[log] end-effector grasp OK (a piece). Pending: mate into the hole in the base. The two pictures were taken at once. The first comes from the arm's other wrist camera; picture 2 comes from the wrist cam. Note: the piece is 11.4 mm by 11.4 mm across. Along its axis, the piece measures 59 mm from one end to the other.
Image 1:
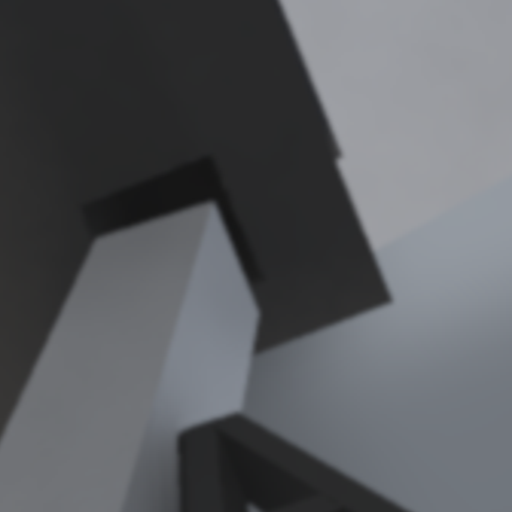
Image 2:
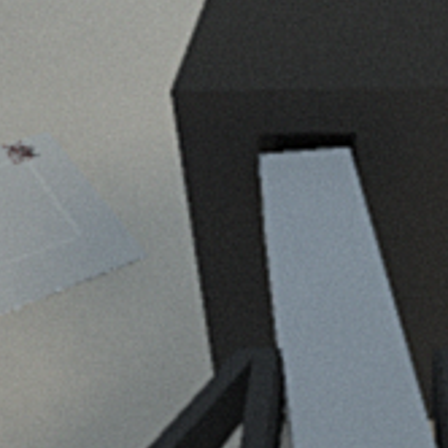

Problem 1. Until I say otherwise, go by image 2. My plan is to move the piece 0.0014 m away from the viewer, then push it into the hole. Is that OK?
No. Tilt the piece's rear end 9 degrees to the left and 2 degrees away from the viewer, pivoting on its tip. Then make that move, and guide it straight in.
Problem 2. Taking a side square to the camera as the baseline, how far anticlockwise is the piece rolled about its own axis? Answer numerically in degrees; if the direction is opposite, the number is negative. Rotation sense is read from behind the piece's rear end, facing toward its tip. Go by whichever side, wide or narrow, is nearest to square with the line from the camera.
-7
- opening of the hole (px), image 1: [171, 243]
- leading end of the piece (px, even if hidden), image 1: [178, 274]
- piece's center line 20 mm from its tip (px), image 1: [144, 380]
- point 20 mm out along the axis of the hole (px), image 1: [171, 323]
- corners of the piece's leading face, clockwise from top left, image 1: [102, 239], [211, 205], [253, 308], [146, 340]
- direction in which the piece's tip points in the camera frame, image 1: [0.15, -0.30, 0.94]
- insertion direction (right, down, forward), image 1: [0.02, -0.22, 0.97]
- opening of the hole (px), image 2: [308, 175]
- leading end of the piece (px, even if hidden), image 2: [305, 187]
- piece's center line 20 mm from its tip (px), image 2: [324, 284]
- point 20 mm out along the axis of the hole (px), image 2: [300, 270]
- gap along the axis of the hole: 0.0049 m
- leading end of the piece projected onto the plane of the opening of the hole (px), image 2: [307, 166]
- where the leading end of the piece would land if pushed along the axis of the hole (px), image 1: [177, 256]
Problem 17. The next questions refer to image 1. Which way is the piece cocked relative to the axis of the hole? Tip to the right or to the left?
right
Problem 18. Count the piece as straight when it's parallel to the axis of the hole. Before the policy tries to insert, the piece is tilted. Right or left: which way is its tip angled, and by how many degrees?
Right, 8 degrees
